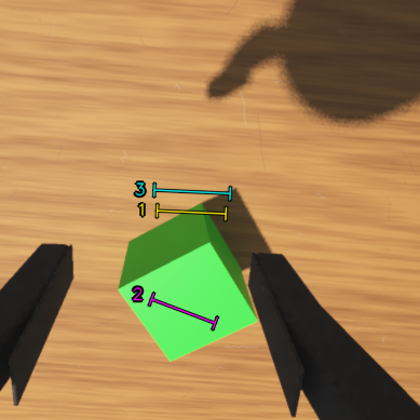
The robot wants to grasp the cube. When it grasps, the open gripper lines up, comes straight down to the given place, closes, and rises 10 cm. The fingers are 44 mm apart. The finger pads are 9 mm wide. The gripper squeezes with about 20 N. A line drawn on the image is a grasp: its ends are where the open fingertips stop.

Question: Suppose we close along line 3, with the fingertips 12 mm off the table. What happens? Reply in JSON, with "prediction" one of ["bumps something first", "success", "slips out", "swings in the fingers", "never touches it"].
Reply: {"prediction": "never touches it"}
